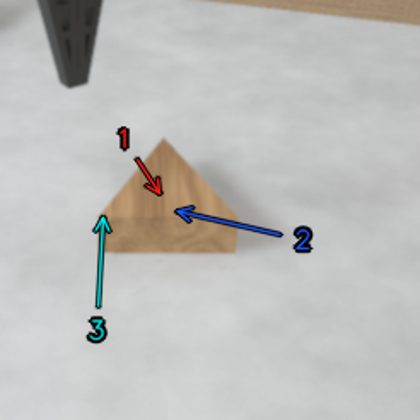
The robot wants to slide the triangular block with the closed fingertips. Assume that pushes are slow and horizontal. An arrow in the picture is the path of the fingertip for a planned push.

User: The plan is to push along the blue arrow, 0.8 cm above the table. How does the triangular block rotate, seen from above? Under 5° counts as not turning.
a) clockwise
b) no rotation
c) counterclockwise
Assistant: a
